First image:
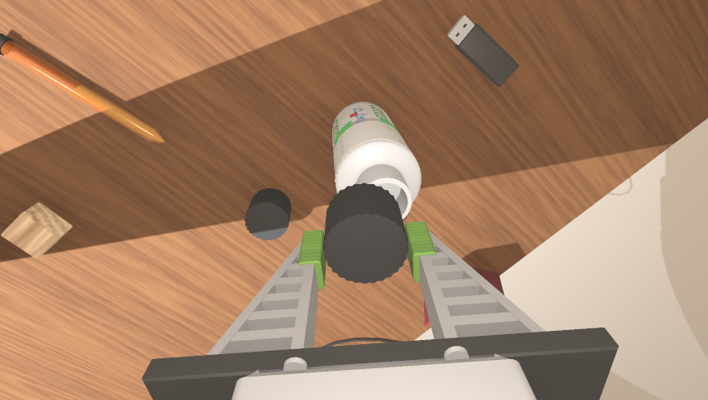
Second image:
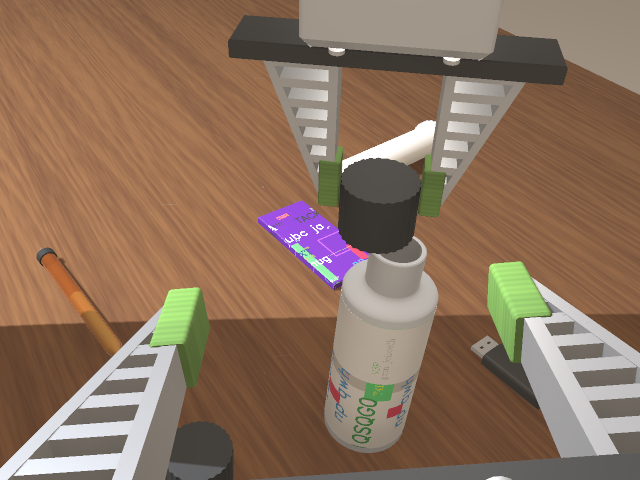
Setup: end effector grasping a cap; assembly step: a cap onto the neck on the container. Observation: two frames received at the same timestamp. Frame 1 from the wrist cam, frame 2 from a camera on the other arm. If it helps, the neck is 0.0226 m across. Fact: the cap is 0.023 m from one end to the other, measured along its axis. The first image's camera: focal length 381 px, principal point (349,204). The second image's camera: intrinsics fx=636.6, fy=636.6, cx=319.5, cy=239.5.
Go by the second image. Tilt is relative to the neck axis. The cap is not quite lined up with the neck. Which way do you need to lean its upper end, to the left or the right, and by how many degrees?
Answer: To the right, 3°
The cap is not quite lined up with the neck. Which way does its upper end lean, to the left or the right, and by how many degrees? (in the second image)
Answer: To the left, 3°
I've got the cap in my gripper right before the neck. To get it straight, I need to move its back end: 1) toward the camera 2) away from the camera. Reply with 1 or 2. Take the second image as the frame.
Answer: 2
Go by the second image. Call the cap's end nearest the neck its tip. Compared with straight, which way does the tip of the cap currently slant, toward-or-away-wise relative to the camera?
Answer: Away from the camera
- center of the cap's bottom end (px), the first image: (363,216)
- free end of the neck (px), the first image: (385,203)
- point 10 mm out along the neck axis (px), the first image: (389,214)
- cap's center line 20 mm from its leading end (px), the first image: (365,245)
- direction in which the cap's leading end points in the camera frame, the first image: [-0.01, -0.48, 0.88]
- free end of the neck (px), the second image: (398,247)
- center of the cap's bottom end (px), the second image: (375,229)
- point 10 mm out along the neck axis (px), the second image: (402,227)
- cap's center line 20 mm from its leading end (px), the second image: (380,186)
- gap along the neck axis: 8 mm
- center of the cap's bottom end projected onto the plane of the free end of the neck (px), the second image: (373,244)
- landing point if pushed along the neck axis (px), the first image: (361,207)
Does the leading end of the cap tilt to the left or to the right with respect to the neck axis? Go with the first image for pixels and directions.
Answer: right
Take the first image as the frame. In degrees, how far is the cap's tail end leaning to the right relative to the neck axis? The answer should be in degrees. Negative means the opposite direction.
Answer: -3
